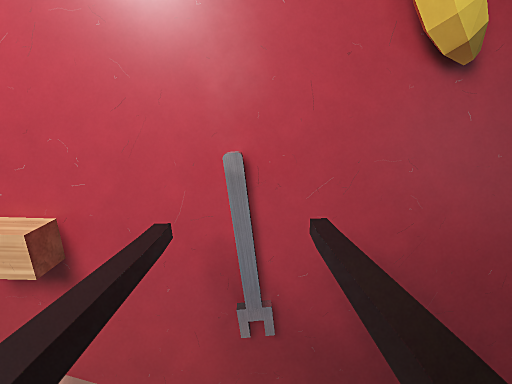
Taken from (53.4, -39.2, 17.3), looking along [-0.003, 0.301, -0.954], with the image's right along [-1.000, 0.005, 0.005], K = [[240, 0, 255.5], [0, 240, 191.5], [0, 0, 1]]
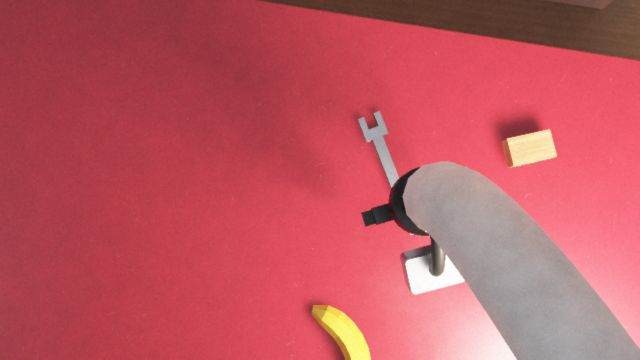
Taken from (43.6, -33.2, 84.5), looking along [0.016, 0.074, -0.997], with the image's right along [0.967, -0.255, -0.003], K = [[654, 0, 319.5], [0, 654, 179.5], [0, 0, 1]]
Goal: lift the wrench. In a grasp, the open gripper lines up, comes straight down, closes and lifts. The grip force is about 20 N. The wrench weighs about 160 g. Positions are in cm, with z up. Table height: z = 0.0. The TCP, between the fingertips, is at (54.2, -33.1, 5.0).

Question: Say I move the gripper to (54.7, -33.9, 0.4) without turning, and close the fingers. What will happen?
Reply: It's held firmly, and lifts cleanly.

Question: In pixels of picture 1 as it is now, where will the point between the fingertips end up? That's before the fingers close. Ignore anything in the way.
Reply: (236, 191)

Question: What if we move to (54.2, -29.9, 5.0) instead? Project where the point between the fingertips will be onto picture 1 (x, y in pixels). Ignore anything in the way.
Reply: (241, 276)

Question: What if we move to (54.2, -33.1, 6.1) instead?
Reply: (239, 238)
